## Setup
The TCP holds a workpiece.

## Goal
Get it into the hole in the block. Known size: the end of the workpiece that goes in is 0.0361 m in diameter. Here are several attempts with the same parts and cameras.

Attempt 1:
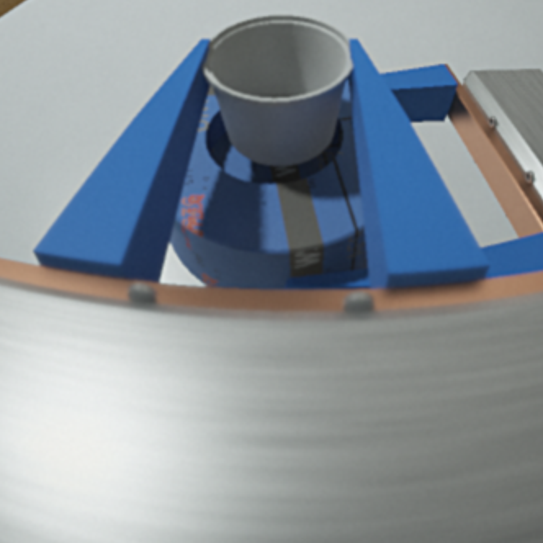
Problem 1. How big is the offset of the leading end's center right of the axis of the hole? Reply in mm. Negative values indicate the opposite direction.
2.5
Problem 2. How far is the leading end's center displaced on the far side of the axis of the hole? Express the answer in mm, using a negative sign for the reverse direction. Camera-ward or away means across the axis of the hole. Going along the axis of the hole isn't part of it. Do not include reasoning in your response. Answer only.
1.5
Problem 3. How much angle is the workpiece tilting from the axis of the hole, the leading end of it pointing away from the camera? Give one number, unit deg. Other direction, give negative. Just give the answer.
0
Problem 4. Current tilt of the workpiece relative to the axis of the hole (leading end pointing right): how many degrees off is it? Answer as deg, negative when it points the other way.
0
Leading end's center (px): x=281, y=127

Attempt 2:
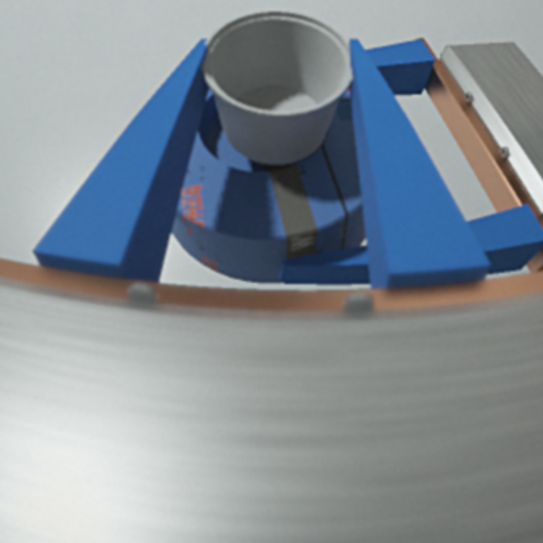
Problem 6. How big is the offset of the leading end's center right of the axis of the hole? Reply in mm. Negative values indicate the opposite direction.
4.1
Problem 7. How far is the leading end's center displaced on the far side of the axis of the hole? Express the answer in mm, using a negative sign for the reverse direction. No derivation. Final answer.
-3.9
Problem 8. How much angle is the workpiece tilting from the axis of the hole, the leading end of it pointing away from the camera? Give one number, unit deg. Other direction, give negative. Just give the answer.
2
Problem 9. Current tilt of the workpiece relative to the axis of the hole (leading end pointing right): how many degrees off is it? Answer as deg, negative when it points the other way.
-3
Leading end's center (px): x=275, y=122

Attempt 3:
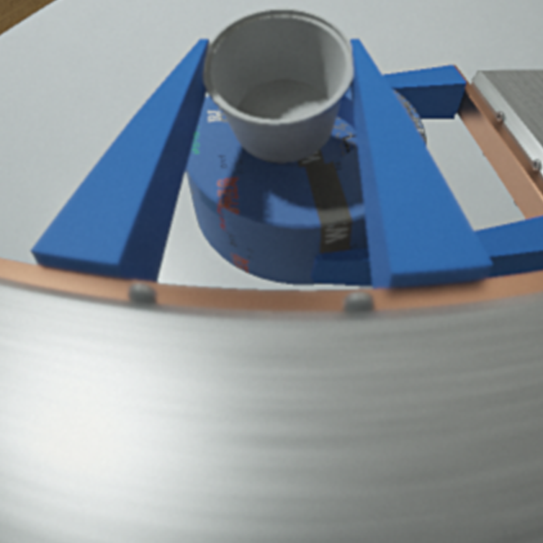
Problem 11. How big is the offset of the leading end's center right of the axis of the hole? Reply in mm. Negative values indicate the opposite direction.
-6.0
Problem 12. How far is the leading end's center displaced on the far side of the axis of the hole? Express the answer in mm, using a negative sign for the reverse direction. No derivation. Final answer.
-3.9
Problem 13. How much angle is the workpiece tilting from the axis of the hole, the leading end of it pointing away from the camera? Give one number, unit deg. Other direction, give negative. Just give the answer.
16
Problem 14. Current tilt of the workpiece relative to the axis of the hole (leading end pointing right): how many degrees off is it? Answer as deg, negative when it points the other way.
2
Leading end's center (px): x=283, y=118

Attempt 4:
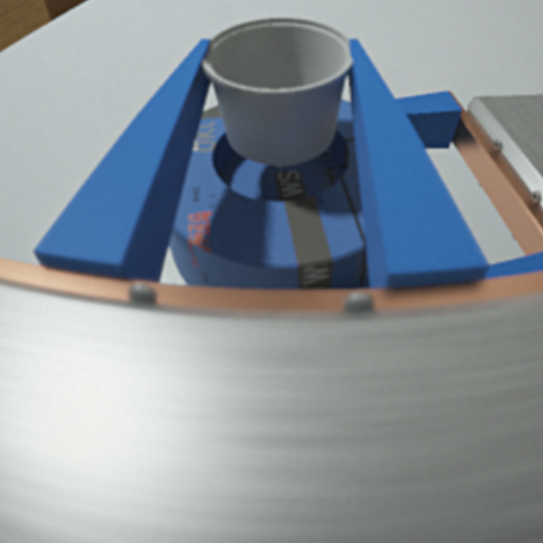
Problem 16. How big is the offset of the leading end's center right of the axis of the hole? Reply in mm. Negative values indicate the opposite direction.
0.2
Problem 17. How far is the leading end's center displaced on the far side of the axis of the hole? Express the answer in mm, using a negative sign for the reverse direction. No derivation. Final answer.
3.2
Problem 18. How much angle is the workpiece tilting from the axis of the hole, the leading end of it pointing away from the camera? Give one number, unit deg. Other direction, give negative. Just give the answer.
0
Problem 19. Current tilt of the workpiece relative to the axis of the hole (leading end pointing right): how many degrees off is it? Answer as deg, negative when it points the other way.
0
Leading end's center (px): x=280, y=130
